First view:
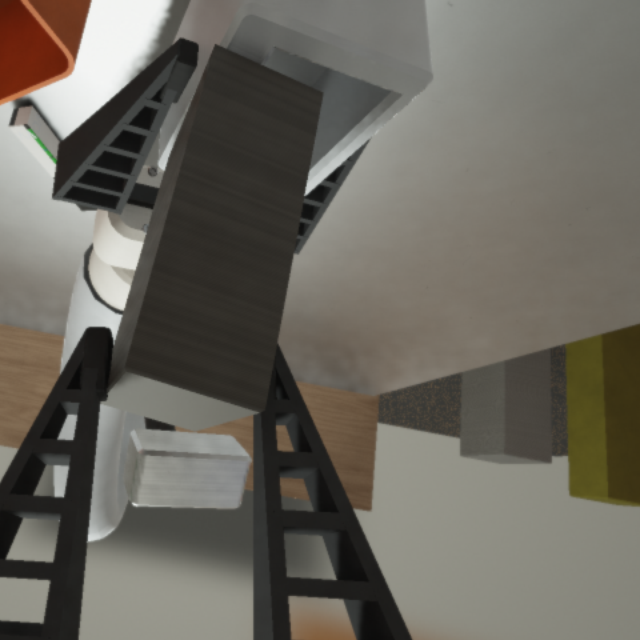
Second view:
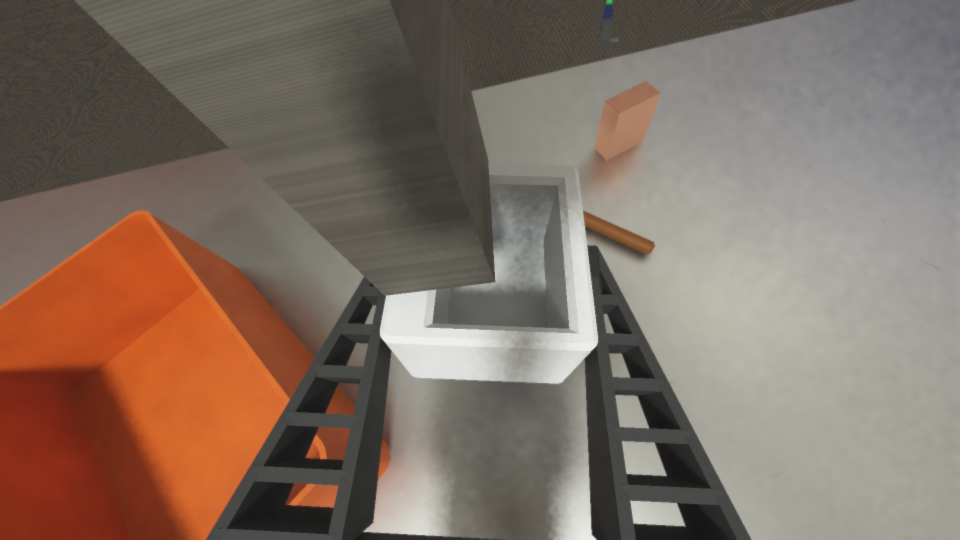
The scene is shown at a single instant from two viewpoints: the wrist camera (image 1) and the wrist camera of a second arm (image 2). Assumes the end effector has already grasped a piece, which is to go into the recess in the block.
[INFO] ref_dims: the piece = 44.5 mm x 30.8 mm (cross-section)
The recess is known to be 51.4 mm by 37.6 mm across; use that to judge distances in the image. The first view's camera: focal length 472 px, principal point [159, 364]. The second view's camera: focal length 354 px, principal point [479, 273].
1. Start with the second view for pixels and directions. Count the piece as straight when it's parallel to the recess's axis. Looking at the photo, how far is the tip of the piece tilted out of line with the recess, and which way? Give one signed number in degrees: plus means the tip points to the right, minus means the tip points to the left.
11°

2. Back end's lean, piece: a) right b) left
b

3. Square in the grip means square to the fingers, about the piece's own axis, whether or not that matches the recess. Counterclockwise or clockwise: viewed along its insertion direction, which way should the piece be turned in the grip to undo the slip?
It should be turned counterclockwise in the grip.

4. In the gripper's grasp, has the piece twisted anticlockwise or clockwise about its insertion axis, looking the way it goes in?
Clockwise

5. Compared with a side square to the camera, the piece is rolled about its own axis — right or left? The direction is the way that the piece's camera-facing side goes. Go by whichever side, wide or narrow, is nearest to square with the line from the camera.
Left

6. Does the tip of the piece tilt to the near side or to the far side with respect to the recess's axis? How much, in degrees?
1 degree to the near side

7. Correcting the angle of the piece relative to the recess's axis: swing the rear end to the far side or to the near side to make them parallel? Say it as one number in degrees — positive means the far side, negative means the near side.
-1

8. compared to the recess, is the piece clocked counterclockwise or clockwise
counterclockwise

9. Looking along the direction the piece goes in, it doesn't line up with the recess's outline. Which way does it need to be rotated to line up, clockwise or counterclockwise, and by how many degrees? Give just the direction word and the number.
clockwise 4

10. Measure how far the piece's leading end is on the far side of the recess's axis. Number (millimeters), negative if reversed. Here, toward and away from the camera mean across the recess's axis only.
5

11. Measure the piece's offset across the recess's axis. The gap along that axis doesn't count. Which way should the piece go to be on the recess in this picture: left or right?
right

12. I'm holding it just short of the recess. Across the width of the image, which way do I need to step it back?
To the right.
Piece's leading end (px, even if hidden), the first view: [236, 127]
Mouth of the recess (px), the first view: [283, 138]
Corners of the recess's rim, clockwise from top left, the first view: [275, 54], [392, 97], [288, 195], [197, 171]
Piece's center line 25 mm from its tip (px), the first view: [219, 196]
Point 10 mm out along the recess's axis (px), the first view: [283, 165]
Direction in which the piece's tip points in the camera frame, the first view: [0.24, -0.93, 0.28]
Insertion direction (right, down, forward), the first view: [0.05, -0.97, 0.23]
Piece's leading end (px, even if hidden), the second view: [441, 223]
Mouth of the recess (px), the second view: [502, 243]
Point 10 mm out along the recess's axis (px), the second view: [503, 223]
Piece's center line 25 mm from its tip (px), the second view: [409, 161]
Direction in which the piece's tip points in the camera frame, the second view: [0.21, 0.47, 0.86]
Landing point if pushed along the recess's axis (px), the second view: [442, 232]
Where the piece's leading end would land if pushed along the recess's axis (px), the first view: [236, 114]

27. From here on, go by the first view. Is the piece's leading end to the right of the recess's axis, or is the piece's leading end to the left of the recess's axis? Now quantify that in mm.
14 mm left

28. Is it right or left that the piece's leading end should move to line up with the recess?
Right
